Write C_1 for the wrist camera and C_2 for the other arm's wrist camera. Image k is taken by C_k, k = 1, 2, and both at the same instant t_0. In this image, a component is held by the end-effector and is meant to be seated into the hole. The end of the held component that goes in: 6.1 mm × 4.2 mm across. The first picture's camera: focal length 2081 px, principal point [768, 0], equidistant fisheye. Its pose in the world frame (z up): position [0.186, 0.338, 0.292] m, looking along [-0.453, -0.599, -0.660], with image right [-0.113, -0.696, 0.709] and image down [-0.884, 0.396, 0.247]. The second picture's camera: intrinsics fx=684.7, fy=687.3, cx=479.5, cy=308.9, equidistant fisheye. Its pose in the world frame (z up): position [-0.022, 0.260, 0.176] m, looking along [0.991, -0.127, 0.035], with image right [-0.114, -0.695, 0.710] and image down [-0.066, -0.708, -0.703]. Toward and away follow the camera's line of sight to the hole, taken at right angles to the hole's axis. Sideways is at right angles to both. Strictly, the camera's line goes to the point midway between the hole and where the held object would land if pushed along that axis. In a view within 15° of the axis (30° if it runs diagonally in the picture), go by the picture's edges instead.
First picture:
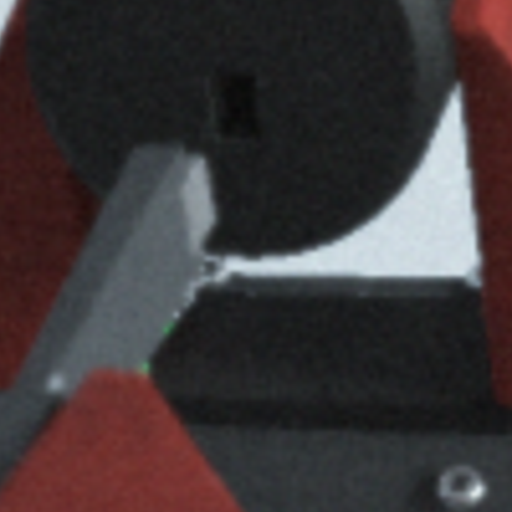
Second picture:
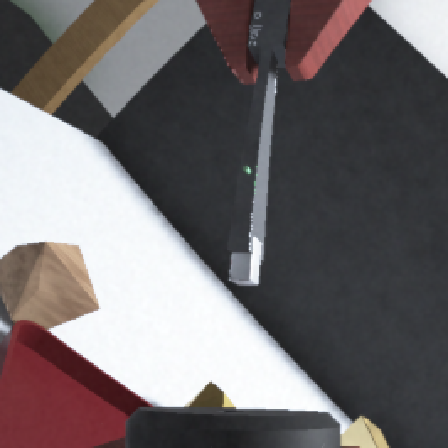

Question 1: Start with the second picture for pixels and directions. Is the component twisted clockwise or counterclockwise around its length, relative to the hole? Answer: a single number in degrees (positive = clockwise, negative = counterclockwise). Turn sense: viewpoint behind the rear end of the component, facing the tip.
-4
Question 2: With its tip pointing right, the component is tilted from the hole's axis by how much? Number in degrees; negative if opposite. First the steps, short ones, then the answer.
Tip at [244, 282]
50 mm back along its center line: [273, 39]
If it were straight, that would be at [265, 39]
The difference has a component of 7.7 px right
At about 4.83 px/mm, that's 7.7 / 4.83 = 1.6 mm
Its rear end leans asin(1.6 / 50) = 2° that way, so its tip points left
Answer: -2
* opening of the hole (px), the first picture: [234, 107]
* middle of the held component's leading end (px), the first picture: [185, 189]
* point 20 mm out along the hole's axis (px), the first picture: [178, 187]
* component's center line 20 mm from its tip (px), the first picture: [124, 290]
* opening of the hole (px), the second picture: [229, 411]
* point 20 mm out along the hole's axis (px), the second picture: [231, 301]
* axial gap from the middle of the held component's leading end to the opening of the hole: 23.7 mm
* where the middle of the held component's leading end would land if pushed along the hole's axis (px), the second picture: [240, 411]
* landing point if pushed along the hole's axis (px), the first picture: [251, 93]
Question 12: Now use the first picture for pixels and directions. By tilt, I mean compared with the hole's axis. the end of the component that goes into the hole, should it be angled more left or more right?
right
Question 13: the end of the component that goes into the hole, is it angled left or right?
left
